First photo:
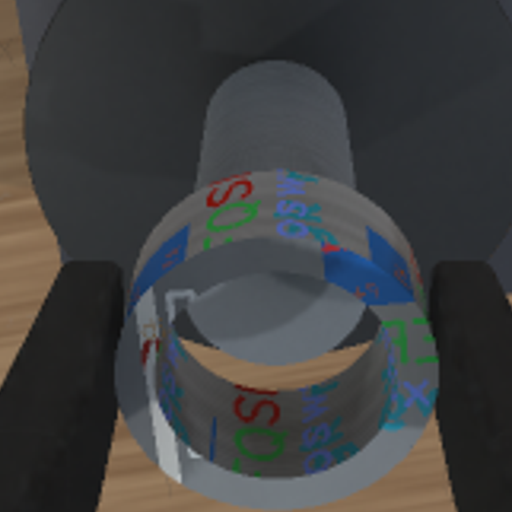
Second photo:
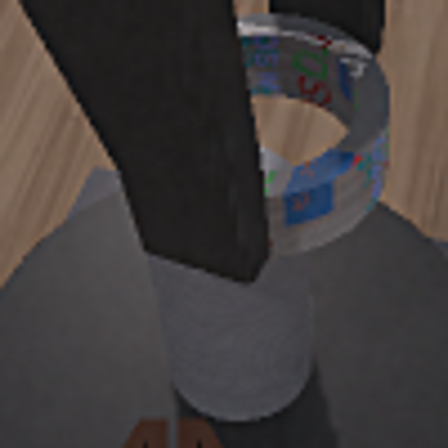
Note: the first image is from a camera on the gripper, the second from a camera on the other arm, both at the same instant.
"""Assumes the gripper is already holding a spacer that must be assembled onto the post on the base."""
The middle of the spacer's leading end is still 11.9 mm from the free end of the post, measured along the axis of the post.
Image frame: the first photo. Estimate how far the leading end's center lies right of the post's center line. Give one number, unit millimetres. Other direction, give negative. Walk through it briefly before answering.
Leading end at (276, 298), post at (275, 286)
Gap along the axis ≈ 11.9 mm
Pushed straight on, it lands at (276, 235)
Its miss has a component of 1.1 px right
Scale that way ≈ 7.67 px/mm
Offset = 1.1 / 7.67 = 0.1 mm
Answer: +0.1
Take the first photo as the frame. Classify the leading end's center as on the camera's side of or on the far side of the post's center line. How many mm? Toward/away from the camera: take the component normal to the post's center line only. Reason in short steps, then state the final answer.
The first photo: leading end at (276, 298), post at (275, 286)
The second photo: leading end at (265, 161), post at (222, 202)
Let g be the gap along the axis, d the offset away from the first photo's camera, and s the offset to the right in the first photo
s ≈ 0.1 mm
In the first photo it looks 1.3 mm out along the axis: 0.62 g + 0.79 d = 1.3
In the second photo it looks 6.5 mm across the axis (right is positive): -0.86 d - 0.5 s = 6.5
Solving: g = 11.8 mm, d = -7.6 mm
Answer: camera's side, 7.6 mm
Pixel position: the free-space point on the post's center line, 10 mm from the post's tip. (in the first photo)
(275, 342)
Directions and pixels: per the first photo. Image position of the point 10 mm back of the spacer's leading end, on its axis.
(276, 363)
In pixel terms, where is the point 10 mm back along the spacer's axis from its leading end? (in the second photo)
(260, 110)
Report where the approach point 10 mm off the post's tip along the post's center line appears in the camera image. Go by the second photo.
(216, 155)
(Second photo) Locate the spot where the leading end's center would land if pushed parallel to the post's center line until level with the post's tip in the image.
(269, 217)
